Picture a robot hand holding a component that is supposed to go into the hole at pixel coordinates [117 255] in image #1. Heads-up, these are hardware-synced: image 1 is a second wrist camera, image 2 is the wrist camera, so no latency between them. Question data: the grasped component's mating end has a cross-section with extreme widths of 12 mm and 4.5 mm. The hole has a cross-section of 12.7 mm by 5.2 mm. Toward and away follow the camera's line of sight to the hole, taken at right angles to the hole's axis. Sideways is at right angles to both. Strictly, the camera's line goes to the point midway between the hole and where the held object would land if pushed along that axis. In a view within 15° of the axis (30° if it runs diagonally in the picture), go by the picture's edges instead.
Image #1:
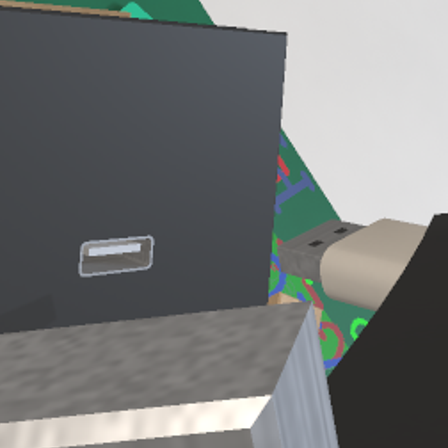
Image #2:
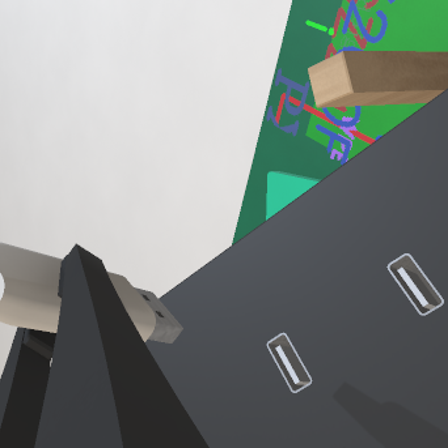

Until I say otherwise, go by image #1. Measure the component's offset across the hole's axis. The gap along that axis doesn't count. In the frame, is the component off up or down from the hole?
up
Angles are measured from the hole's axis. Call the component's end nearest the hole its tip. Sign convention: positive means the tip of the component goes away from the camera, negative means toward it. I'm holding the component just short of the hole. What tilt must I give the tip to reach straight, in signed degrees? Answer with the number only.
2
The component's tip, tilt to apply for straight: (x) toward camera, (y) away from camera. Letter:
y
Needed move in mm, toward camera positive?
9.1 mm
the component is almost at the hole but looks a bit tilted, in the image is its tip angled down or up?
its tip is angled down.
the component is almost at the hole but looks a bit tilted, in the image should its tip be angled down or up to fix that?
its tip should be angled up.
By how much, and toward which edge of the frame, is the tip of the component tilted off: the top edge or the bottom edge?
2° toward the bottom edge
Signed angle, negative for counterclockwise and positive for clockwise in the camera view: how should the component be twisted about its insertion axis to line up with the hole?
17°
